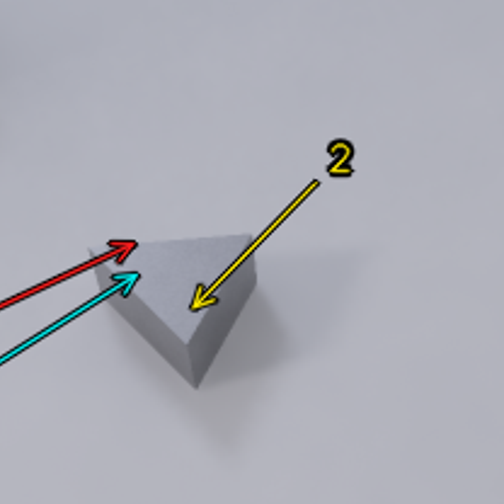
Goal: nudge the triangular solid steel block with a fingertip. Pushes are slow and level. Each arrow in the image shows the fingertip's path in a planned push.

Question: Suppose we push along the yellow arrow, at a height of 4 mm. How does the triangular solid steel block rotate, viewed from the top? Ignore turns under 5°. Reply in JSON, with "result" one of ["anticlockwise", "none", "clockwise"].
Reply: {"result": "clockwise"}
